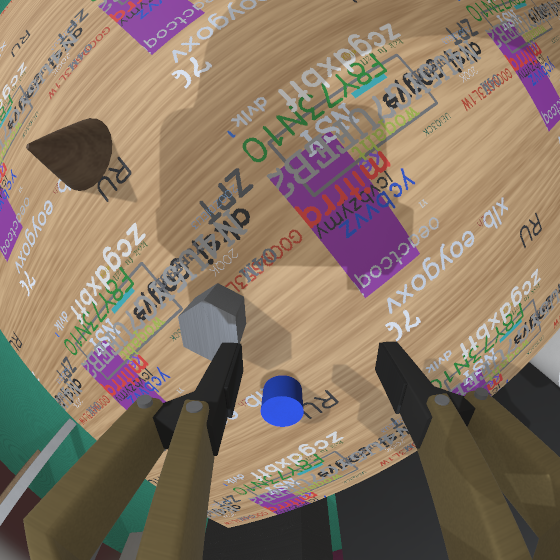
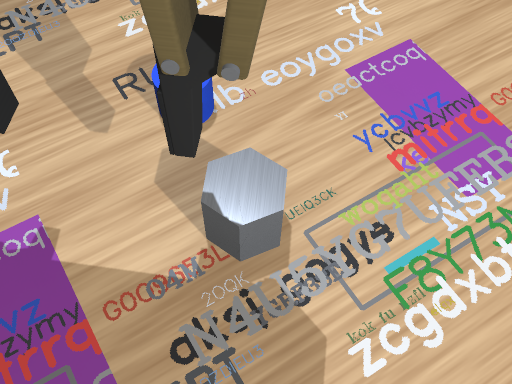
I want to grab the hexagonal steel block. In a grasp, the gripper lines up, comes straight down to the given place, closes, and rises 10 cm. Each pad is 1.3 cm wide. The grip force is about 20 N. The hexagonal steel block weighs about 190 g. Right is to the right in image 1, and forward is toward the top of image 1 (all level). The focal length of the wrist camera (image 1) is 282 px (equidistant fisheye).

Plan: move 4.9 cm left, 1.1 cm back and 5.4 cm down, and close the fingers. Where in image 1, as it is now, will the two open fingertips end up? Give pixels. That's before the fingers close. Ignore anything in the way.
(178, 323) and (266, 325)

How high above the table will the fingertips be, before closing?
0.5 cm

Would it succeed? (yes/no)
yes

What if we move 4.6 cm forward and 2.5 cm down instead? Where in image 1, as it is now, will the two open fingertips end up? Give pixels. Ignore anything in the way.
(246, 234) and (370, 236)

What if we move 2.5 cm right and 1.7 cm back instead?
(302, 390) and (420, 383)
